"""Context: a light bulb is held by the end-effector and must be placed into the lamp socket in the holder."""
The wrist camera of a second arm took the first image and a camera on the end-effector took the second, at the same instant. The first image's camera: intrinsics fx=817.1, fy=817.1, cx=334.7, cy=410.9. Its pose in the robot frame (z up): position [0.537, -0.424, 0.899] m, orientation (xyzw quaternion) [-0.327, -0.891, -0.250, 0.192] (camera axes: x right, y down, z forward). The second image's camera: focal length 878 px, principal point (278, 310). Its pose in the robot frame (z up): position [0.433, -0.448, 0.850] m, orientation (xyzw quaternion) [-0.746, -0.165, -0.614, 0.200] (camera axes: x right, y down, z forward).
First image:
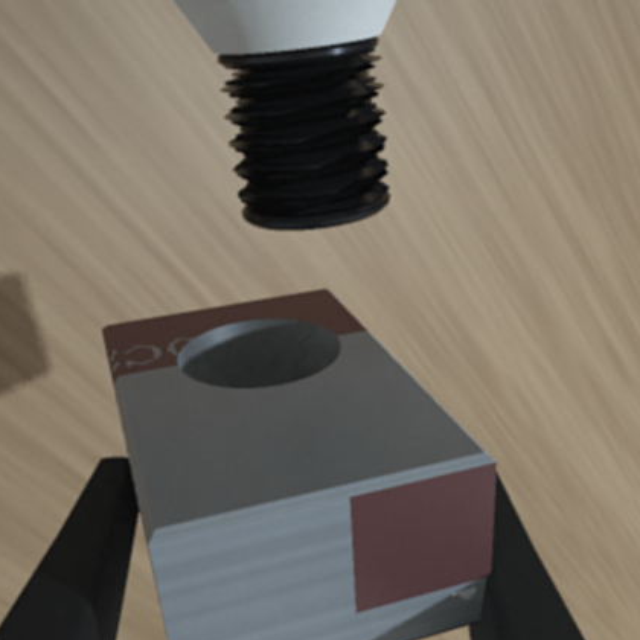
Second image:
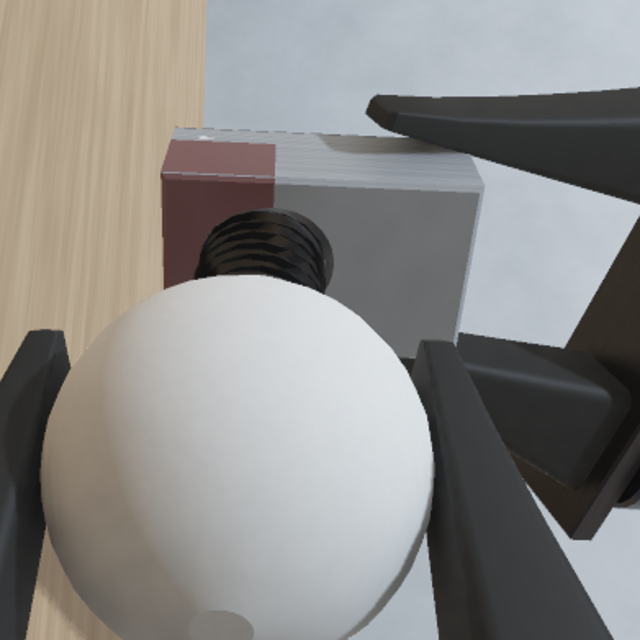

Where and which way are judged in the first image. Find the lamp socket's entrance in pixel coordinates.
(259, 350)

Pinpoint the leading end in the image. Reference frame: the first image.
(316, 210)

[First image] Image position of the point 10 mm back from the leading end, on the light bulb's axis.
(302, 93)

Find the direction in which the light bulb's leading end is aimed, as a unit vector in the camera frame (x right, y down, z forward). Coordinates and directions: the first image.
[0.10, 0.88, 0.47]

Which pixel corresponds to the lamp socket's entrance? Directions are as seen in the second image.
(272, 264)

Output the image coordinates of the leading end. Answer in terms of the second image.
(262, 262)

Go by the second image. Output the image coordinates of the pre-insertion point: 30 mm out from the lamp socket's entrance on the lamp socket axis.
(267, 412)

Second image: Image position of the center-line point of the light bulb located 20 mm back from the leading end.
(249, 375)

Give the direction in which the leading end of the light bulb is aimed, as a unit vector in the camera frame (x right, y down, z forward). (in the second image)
[0.04, -0.56, 0.83]

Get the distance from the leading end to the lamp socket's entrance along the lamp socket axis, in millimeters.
12.2

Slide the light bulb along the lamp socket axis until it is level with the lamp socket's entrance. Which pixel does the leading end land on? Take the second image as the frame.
(264, 214)

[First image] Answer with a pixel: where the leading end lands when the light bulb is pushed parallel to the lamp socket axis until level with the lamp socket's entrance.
(324, 333)

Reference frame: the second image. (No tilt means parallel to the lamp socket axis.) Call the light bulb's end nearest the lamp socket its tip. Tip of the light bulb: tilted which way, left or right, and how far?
2° to the right

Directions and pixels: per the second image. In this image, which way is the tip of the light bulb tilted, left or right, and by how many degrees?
Right, 2 degrees

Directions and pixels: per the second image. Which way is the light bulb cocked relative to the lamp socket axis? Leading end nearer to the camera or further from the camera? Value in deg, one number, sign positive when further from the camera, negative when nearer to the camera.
-2

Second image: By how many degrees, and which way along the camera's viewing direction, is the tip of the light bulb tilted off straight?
2° toward the camera

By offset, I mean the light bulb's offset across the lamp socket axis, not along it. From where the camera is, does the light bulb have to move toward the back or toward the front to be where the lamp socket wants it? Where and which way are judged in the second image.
back

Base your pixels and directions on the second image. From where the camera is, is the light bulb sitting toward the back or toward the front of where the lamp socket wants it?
front
